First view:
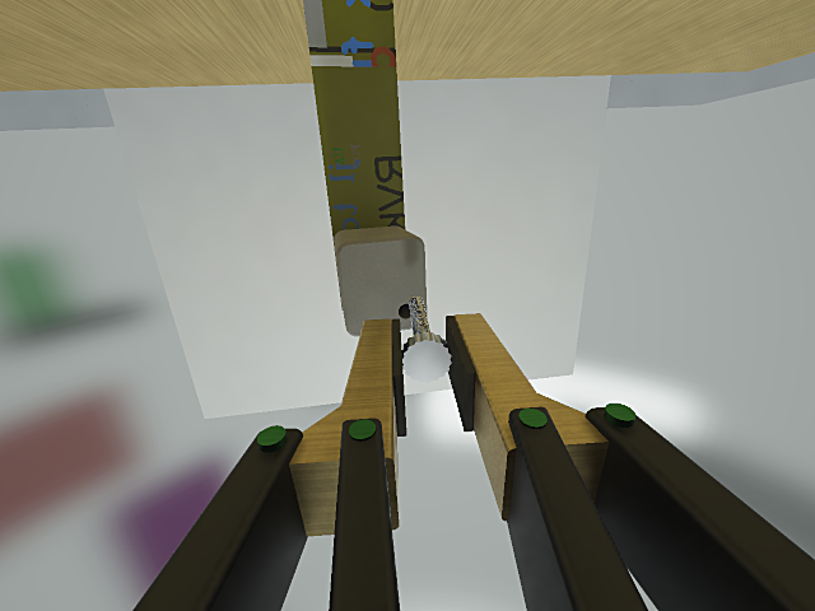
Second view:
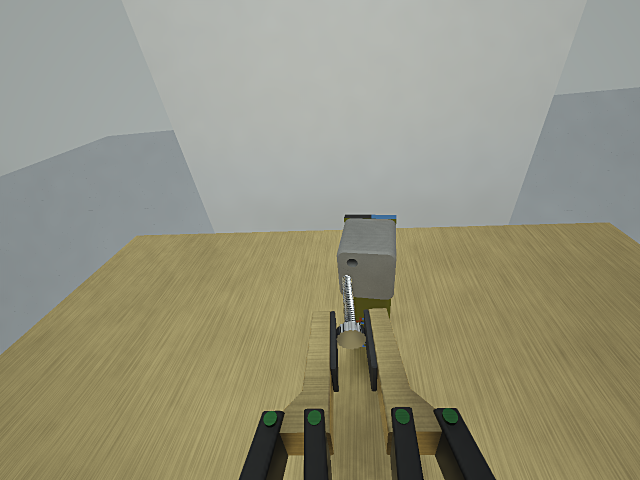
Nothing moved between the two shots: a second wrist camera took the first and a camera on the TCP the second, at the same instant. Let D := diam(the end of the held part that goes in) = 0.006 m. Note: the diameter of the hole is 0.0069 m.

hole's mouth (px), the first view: (406, 311)
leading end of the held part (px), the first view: (416, 302)
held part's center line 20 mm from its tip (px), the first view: (420, 324)
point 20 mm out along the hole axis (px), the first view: (418, 329)
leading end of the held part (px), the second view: (346, 278)
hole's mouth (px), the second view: (352, 263)
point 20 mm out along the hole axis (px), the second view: (348, 286)
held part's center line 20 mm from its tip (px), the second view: (348, 302)
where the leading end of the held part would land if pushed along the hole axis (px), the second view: (348, 270)
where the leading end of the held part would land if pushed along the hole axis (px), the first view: (411, 297)

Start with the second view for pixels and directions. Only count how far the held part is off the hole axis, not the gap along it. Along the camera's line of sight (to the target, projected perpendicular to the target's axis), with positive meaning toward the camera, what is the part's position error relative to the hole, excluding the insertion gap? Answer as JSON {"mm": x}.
{"mm": -6.6}

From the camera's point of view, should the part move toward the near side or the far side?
Toward the near side.

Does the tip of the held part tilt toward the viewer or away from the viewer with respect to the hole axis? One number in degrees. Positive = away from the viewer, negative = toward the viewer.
5

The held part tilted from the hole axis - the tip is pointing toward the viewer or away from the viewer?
away

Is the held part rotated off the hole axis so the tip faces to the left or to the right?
left

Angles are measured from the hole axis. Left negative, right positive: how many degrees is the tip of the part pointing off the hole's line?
-10°

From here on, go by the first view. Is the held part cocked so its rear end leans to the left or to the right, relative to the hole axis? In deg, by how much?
10° left
